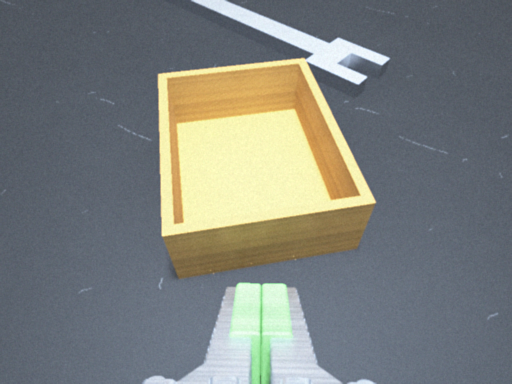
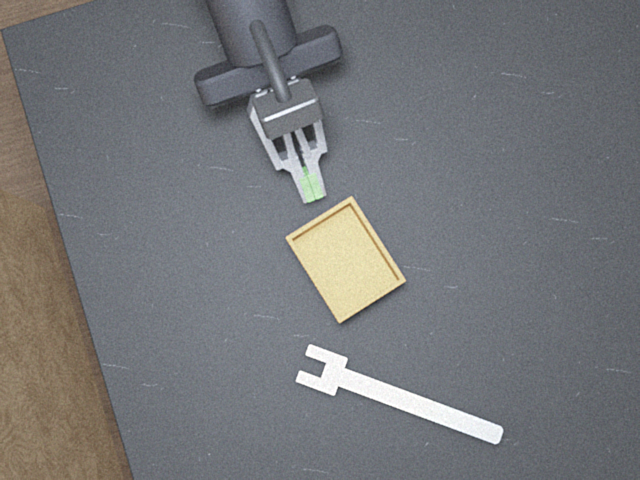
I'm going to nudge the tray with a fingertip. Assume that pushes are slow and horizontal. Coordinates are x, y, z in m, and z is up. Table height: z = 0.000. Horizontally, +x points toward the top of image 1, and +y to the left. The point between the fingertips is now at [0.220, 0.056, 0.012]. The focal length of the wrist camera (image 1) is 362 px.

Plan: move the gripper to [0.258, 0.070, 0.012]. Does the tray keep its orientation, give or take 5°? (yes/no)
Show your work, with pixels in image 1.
The push goes from [261, 312] to [227, 222].
In image 1, it goes mostly up.
The center of mass is at [249, 161].
The push's line passes left of the center of mass.
Pushing up, left of the center of mass, turns it clockwise.
Answer: no
